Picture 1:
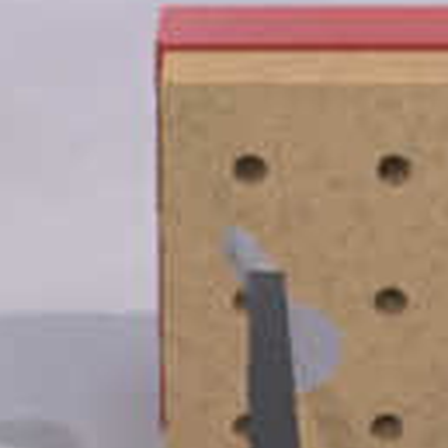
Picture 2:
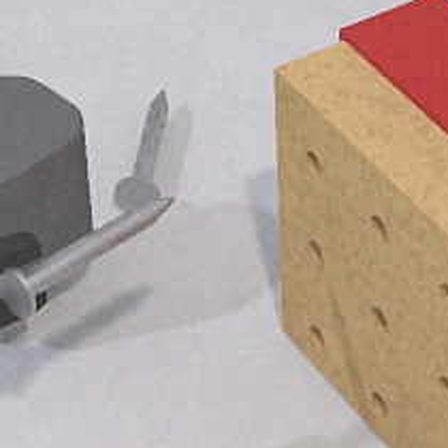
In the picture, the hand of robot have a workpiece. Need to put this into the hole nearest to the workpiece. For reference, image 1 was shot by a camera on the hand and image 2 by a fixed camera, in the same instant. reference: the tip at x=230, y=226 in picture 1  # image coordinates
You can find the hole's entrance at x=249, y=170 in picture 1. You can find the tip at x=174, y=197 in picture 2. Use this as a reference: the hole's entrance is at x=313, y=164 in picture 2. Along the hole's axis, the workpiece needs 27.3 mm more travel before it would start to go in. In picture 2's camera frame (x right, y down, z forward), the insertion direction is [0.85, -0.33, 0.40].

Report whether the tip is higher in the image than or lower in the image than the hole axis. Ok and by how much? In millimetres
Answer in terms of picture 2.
Higher, 4.0 mm
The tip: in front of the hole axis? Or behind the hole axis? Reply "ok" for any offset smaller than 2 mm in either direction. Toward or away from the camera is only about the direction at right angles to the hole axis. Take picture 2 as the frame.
ok
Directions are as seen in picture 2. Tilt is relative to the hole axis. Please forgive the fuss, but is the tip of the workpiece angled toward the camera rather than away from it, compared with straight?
No
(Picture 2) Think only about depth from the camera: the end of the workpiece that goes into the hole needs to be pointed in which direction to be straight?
Toward the camera
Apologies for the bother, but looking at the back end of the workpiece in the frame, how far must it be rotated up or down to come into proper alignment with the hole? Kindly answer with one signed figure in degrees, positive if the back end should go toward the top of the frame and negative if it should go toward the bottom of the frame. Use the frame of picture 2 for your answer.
+7°
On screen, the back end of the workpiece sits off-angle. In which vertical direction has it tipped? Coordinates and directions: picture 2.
Down
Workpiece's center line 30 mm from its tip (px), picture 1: x=285, y=324
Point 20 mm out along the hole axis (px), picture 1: x=250, y=224
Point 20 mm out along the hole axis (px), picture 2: x=218, y=203
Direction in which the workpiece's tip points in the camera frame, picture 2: [0.73, -0.40, 0.56]
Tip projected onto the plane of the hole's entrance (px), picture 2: x=305, y=144
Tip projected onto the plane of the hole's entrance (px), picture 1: x=231, y=152
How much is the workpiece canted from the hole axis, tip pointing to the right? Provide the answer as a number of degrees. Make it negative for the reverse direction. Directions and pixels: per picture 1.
-12
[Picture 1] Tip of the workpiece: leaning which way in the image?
Left
